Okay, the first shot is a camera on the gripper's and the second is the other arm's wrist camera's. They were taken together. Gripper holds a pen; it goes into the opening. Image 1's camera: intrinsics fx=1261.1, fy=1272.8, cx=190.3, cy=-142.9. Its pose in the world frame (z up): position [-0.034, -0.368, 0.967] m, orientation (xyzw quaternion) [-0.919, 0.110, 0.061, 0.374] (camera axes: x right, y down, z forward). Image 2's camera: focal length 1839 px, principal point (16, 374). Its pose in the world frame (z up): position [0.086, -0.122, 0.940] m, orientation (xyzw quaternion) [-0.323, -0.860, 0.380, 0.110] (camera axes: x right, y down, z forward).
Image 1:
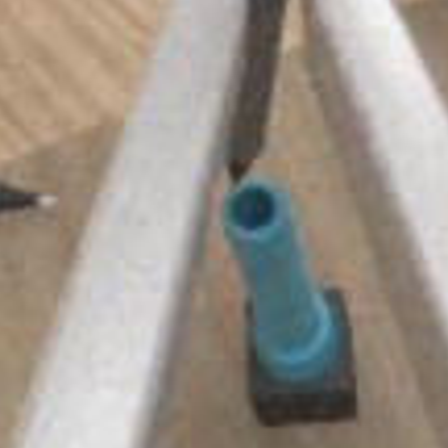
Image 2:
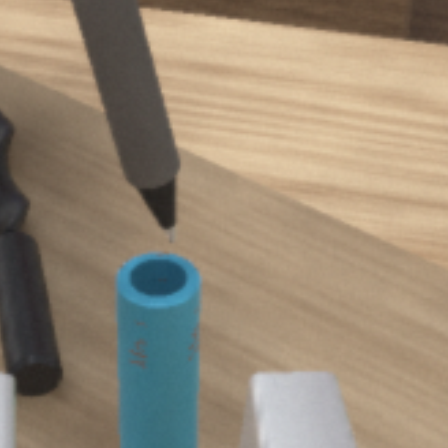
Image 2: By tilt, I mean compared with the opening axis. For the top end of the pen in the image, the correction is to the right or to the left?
right
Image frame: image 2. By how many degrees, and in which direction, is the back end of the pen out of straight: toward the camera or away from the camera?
7.8°, toward the camera
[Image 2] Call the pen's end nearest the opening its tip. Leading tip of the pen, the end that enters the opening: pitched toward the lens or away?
Away
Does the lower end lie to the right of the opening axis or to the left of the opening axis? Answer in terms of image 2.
Right
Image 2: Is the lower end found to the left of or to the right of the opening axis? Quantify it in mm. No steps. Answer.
Right, 2.0 mm
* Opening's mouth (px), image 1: (252, 208)
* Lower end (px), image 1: (234, 188)
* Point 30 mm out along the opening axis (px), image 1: (220, 111)
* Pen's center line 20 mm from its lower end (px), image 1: (243, 121)
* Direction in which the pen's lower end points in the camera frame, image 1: [-0.04, 0.69, 0.72]
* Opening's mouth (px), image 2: (158, 277)
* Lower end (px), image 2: (172, 240)
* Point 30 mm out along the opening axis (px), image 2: (157, 95)
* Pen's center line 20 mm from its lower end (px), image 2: (142, 135)
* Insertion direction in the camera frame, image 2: [0.06, 0.72, 0.69]
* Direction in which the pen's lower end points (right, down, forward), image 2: [0.25, 0.61, 0.75]
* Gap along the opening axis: 6.1 mm
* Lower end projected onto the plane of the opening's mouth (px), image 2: (172, 274)
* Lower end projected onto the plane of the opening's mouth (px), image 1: (241, 205)
